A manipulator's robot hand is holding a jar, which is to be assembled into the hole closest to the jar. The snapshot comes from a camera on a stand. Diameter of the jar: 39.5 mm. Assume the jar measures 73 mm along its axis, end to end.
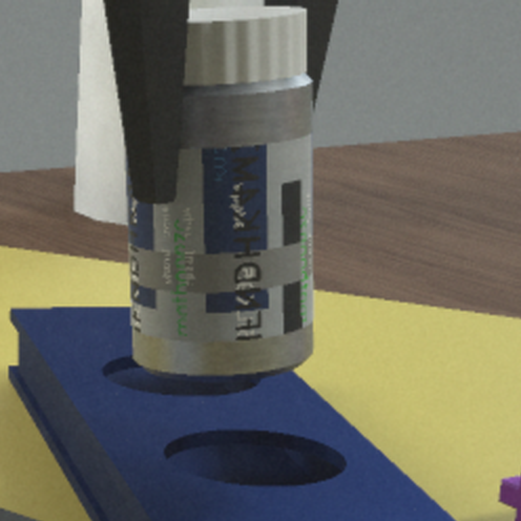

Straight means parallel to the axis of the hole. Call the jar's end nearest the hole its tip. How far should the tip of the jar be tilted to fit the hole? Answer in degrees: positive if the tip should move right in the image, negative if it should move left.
-5°
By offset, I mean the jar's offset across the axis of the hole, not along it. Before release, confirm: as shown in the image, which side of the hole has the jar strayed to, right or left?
Left
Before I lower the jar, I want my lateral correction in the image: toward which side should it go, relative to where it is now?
The right.
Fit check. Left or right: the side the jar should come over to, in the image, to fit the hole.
Right
